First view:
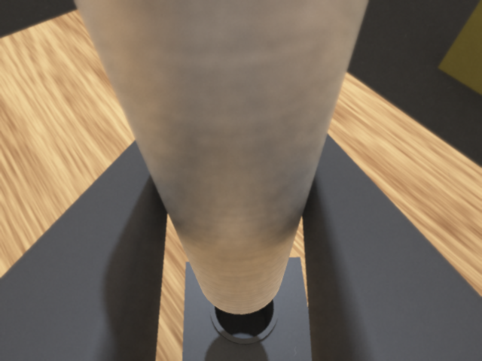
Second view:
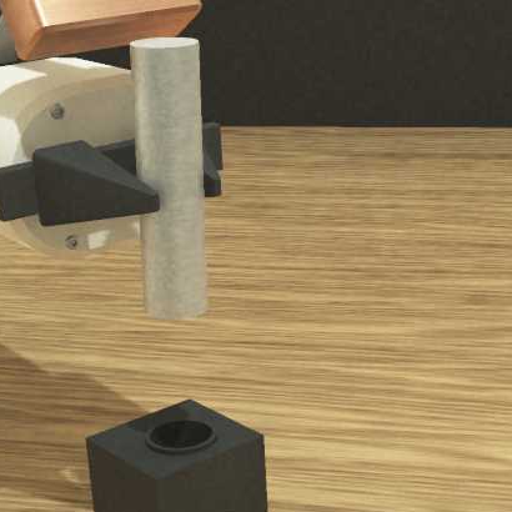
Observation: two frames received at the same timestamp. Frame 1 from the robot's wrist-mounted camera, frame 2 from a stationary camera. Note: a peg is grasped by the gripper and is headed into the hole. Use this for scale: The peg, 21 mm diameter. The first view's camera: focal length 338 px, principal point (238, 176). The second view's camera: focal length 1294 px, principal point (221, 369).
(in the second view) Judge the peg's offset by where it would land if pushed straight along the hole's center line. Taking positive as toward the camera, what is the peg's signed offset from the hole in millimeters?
-2 mm
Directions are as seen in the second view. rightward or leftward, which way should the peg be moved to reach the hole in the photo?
leftward
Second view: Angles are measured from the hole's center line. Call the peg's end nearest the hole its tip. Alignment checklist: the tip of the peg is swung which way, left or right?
left
